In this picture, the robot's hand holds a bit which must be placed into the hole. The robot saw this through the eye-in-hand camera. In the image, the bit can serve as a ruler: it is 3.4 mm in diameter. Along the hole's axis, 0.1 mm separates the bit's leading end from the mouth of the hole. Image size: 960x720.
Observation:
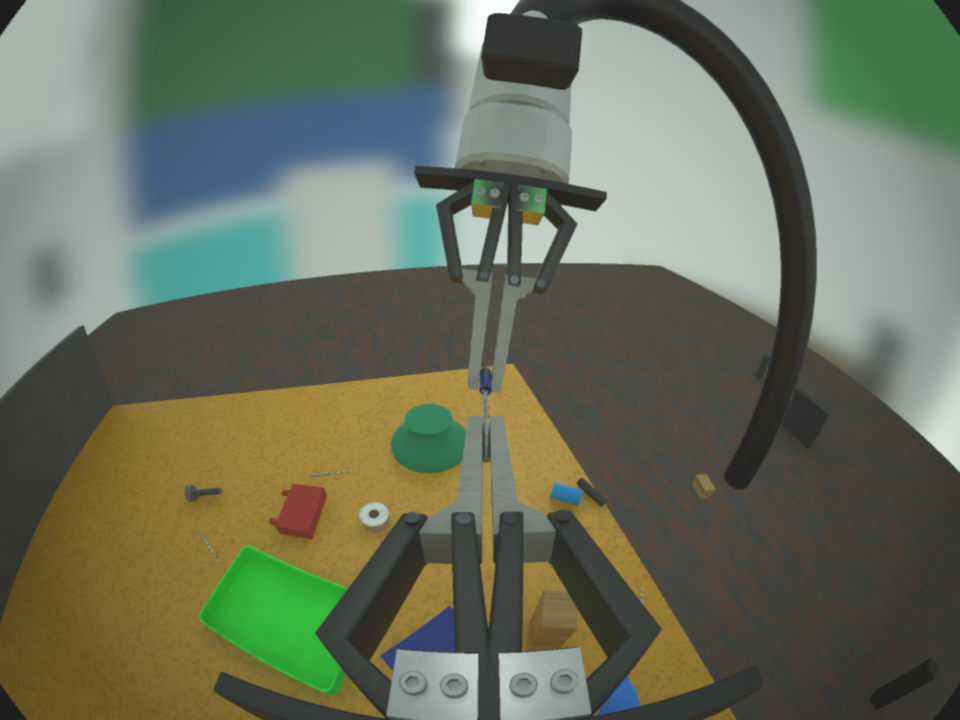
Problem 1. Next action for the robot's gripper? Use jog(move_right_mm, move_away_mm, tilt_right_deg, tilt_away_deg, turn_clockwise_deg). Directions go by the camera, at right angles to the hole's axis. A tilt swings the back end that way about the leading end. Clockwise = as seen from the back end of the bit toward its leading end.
jog(0.0, 0.0, 0, 0, 0)
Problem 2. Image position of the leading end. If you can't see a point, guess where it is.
[485, 390]
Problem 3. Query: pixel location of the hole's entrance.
[485, 390]
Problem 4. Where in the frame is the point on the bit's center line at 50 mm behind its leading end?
[486, 444]
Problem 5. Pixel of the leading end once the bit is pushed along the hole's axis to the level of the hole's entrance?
[485, 390]
